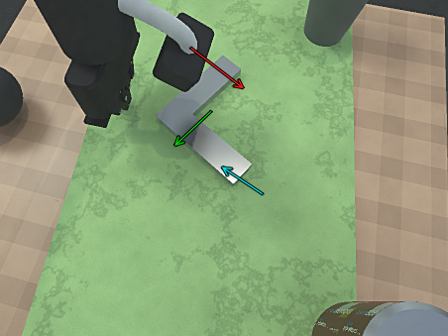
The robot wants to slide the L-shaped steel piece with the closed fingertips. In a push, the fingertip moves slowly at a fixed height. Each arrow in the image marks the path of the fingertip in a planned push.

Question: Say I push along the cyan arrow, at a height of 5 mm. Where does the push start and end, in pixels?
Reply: From (262, 193) to (222, 167)

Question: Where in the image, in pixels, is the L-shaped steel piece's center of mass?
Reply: (204, 117)

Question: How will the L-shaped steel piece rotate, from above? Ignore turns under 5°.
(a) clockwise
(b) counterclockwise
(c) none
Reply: a
